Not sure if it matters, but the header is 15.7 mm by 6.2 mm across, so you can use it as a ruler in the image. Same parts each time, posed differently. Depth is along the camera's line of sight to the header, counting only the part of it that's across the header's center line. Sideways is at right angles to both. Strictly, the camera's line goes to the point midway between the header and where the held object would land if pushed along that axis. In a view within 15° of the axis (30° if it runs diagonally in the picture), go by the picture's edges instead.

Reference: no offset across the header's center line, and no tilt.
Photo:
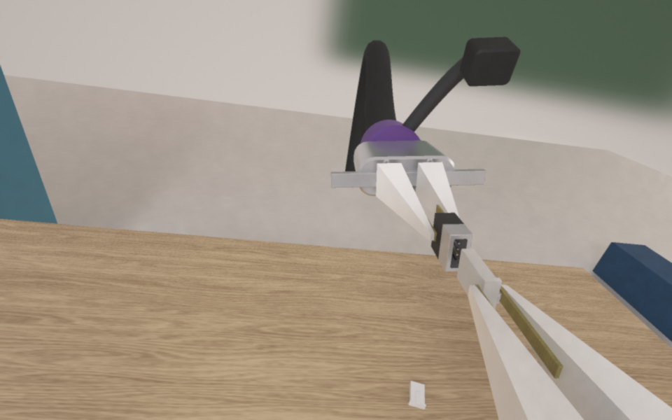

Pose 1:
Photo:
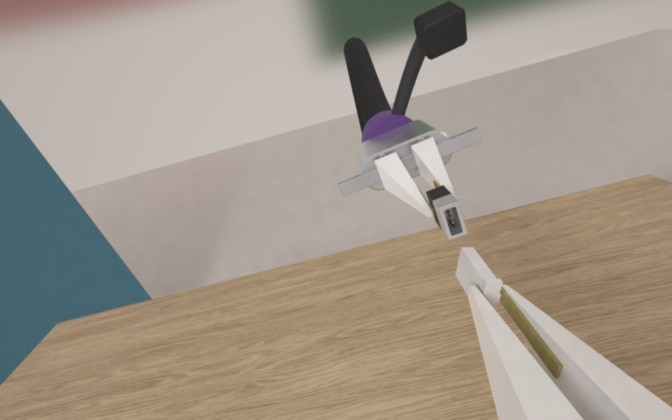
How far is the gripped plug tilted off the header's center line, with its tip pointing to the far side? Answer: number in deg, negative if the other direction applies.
-3.3
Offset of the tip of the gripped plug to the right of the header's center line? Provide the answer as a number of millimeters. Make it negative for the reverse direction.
-6.7
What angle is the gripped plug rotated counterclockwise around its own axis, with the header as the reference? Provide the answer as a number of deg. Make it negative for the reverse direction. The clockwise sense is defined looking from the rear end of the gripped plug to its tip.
-23.3
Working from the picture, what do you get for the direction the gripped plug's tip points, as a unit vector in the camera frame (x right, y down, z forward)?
[-0.04, -0.45, 0.89]
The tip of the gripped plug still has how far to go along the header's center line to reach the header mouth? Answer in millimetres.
26.3 mm
